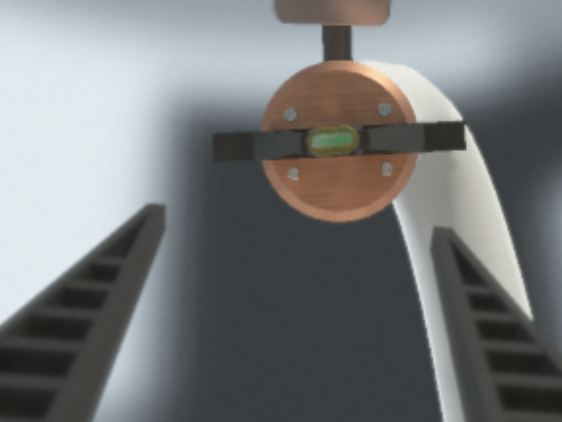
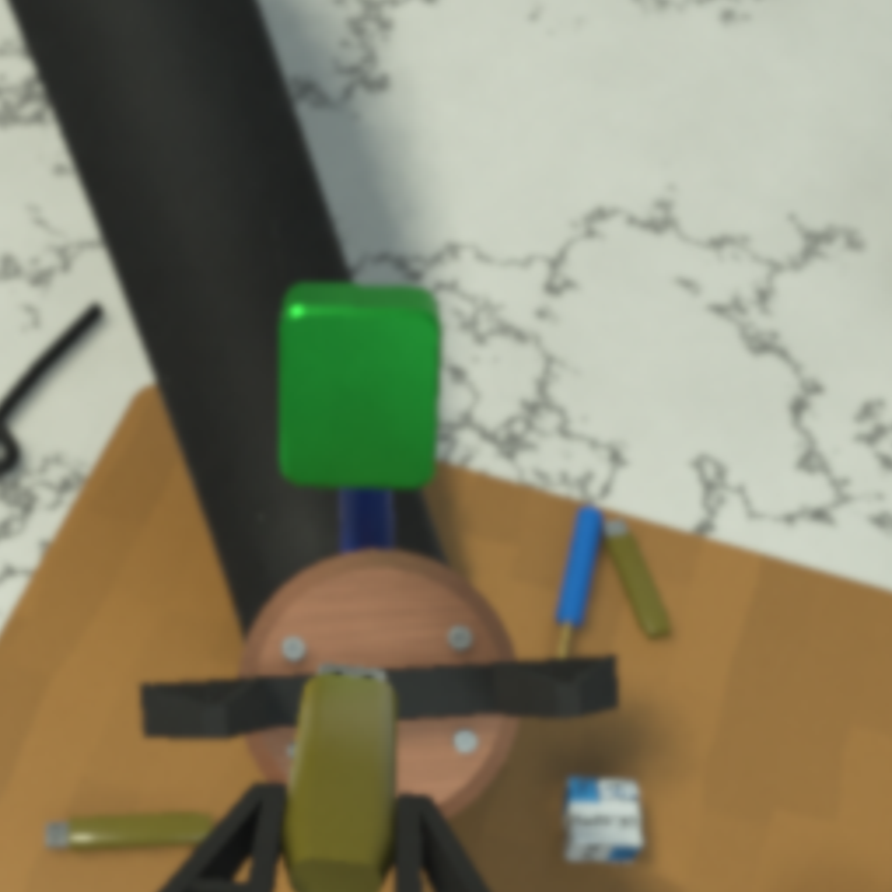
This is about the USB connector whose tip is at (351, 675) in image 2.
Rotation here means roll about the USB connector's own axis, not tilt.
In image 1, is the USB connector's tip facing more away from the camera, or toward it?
Toward
